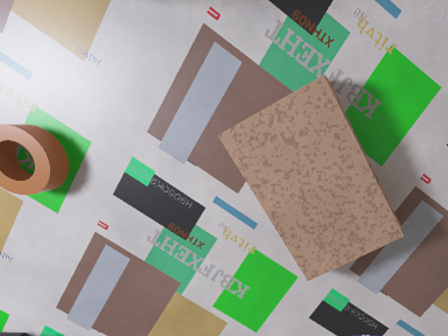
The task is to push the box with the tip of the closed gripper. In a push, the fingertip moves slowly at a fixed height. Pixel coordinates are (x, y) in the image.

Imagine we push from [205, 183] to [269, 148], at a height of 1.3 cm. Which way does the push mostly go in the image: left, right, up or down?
right

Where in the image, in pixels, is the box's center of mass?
[317, 184]

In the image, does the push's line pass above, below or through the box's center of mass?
Above it

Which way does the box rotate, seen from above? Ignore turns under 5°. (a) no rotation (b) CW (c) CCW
b
